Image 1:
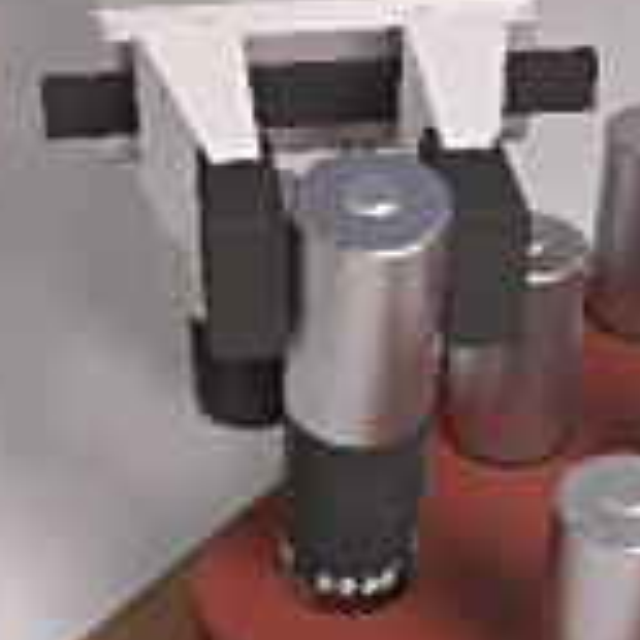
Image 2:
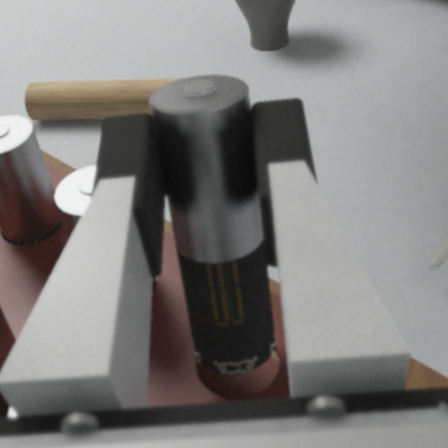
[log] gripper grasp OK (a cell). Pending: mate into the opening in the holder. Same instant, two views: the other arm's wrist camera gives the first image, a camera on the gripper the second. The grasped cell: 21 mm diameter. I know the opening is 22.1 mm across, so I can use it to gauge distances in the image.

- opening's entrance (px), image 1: [346, 568]
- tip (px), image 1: [347, 542]
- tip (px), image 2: [234, 345]
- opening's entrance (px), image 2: [237, 361]
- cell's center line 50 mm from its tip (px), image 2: [210, 175]
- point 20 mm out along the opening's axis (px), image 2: [229, 310]
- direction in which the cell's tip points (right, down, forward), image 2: [0.13, 0.88, 0.46]
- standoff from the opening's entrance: 6 mm
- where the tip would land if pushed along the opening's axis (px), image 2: [237, 359]
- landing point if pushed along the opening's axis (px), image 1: [347, 570]

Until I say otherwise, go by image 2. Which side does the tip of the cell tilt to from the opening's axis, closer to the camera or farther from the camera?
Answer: closer

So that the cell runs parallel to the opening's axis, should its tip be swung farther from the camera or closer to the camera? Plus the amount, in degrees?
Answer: farther, 10°
